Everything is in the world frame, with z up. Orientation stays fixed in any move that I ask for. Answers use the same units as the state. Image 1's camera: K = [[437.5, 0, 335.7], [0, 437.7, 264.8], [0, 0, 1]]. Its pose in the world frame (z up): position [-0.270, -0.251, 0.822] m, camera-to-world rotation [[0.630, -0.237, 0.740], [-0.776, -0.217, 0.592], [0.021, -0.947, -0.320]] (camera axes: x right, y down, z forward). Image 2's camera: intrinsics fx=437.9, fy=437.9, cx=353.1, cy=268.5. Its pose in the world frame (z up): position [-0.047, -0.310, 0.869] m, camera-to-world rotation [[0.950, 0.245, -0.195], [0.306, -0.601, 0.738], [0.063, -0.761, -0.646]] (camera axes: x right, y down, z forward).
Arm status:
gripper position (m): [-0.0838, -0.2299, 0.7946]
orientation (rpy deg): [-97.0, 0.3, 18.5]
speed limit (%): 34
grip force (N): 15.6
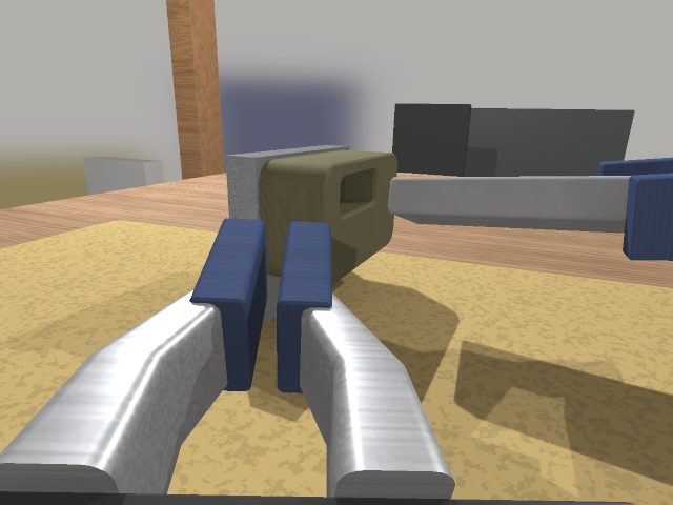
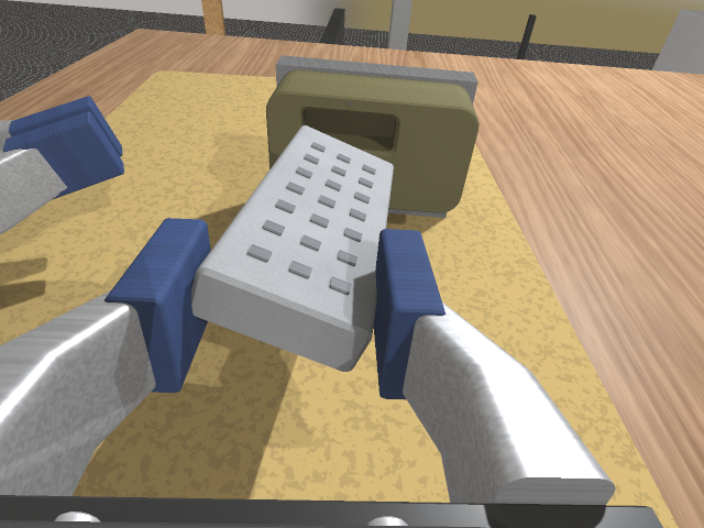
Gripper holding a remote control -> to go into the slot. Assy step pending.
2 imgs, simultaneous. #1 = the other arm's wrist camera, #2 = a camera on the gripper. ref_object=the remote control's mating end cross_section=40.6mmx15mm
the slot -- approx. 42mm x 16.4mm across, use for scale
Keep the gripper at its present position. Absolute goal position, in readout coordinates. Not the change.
[-0.0838, -0.2299, 0.7946]
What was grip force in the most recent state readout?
15.6 N
